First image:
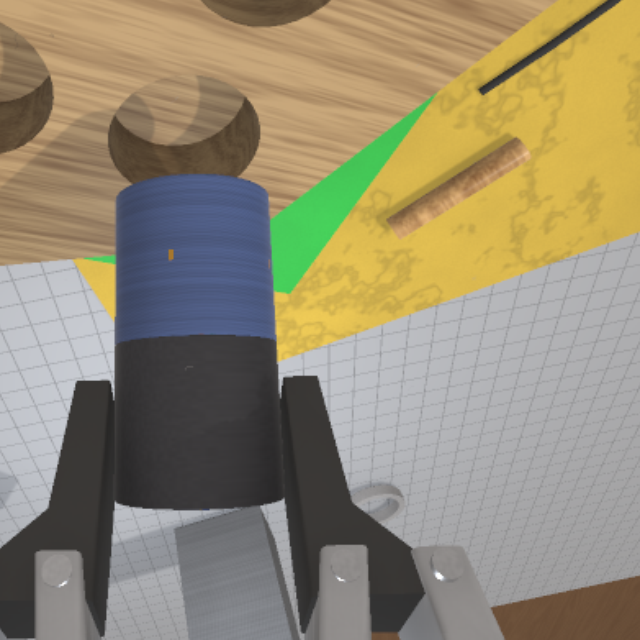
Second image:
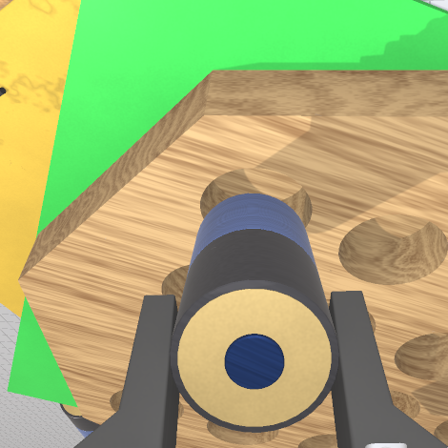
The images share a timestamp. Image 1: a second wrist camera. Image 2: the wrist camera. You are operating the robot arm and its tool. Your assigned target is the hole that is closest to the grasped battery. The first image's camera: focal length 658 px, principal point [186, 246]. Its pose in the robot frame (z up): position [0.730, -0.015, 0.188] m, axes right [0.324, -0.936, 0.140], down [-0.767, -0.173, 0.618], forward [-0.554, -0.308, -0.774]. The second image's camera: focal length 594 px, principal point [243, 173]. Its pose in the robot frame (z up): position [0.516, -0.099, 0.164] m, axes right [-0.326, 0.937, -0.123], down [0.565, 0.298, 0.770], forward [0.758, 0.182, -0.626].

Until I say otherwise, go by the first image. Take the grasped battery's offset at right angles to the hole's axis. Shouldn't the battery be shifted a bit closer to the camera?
Yes
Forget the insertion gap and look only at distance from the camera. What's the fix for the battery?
Move it toward the camera.
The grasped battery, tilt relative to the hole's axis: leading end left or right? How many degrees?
right, 6 deg
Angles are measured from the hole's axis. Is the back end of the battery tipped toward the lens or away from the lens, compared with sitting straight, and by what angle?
Away from the lens, 28°
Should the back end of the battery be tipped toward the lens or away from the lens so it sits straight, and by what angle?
Toward the lens, 28°
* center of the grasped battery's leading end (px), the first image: [192, 199]
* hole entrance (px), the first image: [184, 141]
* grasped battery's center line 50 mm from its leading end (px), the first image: [198, 440]
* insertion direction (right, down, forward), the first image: [-0.09, -0.73, 0.67]
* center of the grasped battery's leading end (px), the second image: [252, 247]
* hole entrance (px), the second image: [255, 209]
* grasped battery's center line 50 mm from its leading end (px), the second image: [253, 331]
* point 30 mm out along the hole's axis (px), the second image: [250, 286]
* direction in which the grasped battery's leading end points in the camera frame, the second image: [0.01, -0.24, 0.97]
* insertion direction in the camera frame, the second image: [0.07, -0.67, 0.74]
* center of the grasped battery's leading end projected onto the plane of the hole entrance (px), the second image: [255, 205]
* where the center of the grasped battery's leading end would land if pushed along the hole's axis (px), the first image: [185, 148]
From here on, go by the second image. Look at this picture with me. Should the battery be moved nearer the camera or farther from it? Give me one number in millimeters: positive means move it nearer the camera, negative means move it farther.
-2 mm
